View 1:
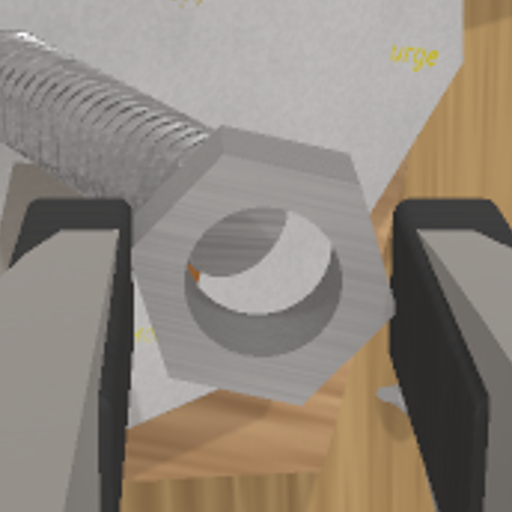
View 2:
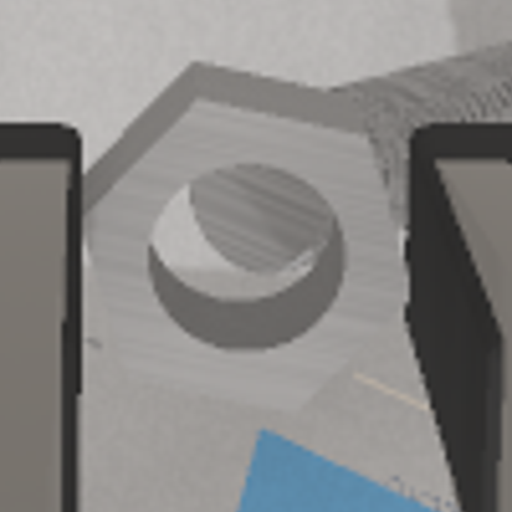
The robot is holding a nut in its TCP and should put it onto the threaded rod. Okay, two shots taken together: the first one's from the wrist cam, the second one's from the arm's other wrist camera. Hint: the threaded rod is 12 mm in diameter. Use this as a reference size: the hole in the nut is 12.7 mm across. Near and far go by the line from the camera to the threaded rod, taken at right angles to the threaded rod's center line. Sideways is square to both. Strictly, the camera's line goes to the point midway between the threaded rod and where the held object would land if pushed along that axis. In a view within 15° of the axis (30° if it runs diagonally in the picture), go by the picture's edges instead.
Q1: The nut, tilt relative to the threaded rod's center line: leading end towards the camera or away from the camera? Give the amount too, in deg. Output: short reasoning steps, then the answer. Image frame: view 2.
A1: Leading end at [240, 211]
10 mm back along its center line: [247, 257]
If it were straight, that would be at [162, 235]
The difference has a component of 61.0 px towards the camera
At about 13.07 px/mm, that's 61.0 / 13.07 = 4.7 mm
Its rear end leans asin(4.7 / 10) = 28° that way, so its leading end points away from the camera
Final answer: 28° away
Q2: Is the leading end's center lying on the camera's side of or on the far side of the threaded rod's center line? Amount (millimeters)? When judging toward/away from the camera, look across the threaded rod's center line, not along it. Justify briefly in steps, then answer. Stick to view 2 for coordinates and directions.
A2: View 2: leading end at [240, 211], threaded rod at [257, 193]
View 1: leading end at [258, 244], threaded rod at [238, 217]
Let g be the gap along the axis, d the offset away from view 2's camera, and s the offset downward in view 2
s ≈ 0.9 mm
In view 2 it looks 1.5 mm out along the axis: 0.52 g + 0.85 d = 1.5
In view 1 it looks 1.2 mm across the axis (down is positive): -0.84 d - 0.54 s = 1.2
Solving: g = 6.2 mm, d = -2.0 mm
Final answer: 2.0 mm to the camera's side
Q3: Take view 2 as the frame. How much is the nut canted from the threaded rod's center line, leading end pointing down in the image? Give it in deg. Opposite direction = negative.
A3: -17
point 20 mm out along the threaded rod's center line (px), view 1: [380, 300]
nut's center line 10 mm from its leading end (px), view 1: [263, 282]
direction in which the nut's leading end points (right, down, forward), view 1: [-0.01, -0.30, 0.95]
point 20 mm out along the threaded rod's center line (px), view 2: [100, 240]
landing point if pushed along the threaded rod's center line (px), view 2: [283, 198]
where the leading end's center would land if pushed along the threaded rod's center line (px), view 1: [218, 221]
